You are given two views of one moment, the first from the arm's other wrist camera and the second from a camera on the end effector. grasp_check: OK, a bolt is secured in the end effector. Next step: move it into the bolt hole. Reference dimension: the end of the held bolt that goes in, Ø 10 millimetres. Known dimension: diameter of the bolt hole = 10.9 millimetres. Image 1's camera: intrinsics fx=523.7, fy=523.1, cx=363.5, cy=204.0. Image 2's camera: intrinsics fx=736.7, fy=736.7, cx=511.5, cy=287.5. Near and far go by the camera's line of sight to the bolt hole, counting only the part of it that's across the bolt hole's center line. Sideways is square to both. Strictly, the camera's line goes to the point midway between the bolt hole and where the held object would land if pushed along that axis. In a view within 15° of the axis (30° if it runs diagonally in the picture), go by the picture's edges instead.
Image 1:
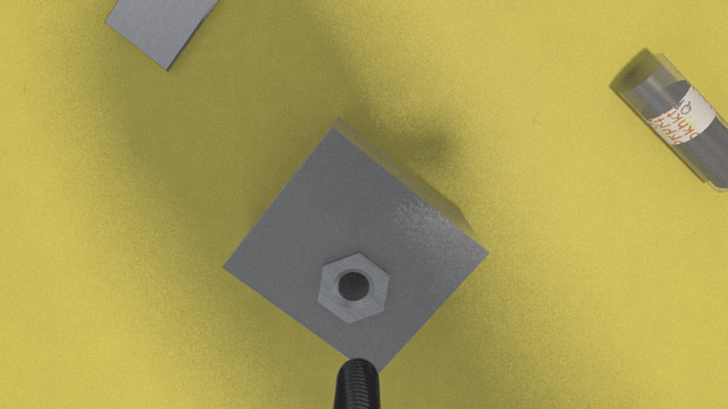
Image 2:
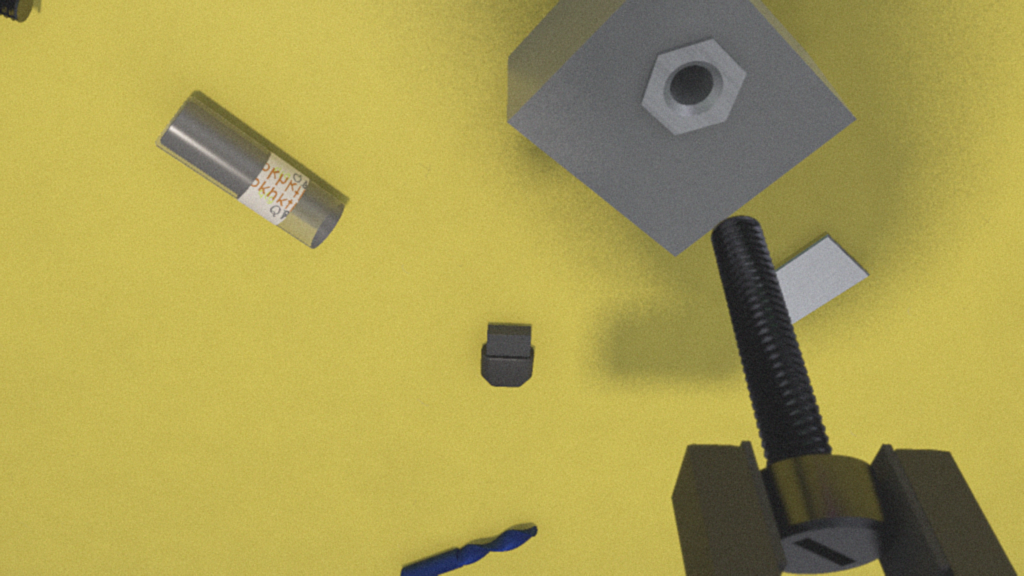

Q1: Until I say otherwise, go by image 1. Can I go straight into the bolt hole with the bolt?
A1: Not yet. Tilt the bolt's rear end 8° away from the viewer, pivoting on its tip. Move the bolt 1.8 mm to the left and 2.6 mm away from the viewer. Then guide it straight in.
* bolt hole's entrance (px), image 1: [353, 289]
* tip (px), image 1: [357, 377]
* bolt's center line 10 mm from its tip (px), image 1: [357, 397]
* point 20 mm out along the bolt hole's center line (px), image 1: [352, 315]
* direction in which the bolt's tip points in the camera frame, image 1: [0.00, -0.11, 0.99]
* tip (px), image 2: [735, 232]
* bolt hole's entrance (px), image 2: [693, 89]
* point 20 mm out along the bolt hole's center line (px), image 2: [709, 128]
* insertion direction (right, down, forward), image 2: [0.00, -0.65, 0.76]
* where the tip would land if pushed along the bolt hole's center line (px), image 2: [683, 98]
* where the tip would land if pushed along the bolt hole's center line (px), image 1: [358, 282]
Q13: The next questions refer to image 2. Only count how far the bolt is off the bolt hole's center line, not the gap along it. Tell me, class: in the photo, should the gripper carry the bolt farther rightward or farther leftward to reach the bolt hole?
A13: It should carry it farther rightward.
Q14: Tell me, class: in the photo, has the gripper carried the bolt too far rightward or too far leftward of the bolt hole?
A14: It has carried it too far leftward.
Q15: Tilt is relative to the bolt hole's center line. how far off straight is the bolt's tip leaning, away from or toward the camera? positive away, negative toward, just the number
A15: -7°
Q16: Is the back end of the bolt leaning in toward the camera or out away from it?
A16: away
